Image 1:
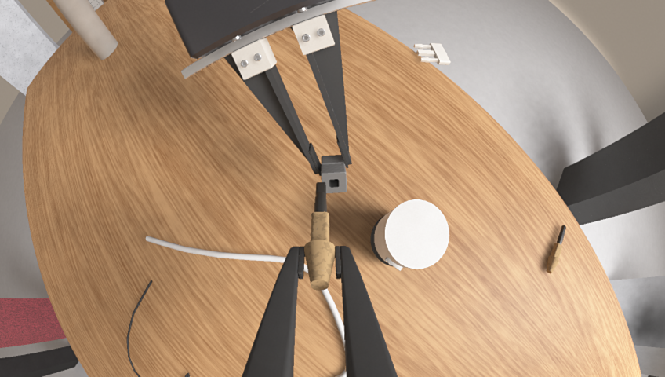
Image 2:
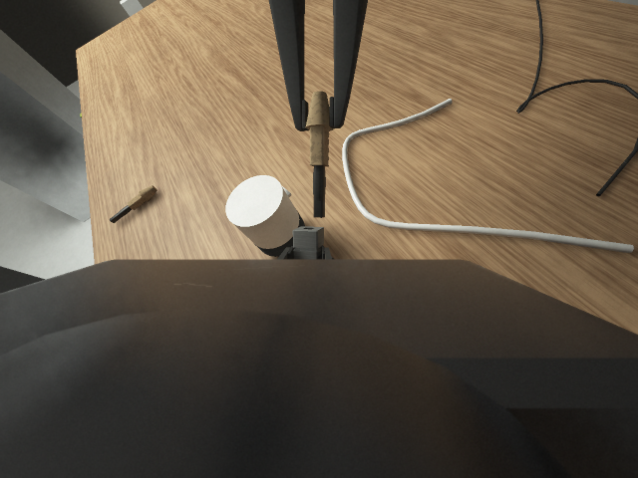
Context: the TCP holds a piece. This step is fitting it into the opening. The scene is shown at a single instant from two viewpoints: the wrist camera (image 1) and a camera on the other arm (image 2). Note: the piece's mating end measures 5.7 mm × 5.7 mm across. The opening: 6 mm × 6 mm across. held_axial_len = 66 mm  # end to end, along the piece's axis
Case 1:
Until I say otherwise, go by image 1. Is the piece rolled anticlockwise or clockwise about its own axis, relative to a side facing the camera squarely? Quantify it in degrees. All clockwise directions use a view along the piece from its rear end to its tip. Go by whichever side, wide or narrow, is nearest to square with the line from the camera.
Hard to tell from this view: somewhere between 12° clockwise and 20° anticlockwise. A closer look or another angle would help.

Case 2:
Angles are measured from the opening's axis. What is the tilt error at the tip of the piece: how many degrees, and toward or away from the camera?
2° toward the camera

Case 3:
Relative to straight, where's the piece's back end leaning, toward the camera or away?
It's leaning away from the camera.

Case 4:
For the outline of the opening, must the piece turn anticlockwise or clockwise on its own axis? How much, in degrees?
Hard to tell from this view: somewhere between 23° clockwise and 9° anticlockwise. I'd look again from closer, or from another side.

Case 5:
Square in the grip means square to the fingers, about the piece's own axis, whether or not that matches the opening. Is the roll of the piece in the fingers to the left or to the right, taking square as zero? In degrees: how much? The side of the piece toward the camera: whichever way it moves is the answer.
Unclear from this view: probably between 14° left and 17° right. A closer look or another angle would help.

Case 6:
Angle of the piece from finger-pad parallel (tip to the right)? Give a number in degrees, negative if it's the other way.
0

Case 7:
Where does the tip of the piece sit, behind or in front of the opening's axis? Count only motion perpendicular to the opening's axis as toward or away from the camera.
In front
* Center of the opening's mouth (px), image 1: [334, 183]
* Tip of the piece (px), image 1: [321, 185]
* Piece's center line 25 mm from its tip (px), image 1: [320, 215]
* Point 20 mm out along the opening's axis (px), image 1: [335, 204]
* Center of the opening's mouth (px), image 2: [308, 228]
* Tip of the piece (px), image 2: [319, 217]
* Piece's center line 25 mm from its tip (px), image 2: [319, 172]
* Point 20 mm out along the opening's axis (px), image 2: [308, 194]
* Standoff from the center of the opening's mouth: 7.4 mm
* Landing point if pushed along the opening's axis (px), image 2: [319, 229]
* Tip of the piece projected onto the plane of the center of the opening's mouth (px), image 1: [321, 178]

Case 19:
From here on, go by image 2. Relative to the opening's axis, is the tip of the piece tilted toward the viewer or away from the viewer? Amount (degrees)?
1° toward
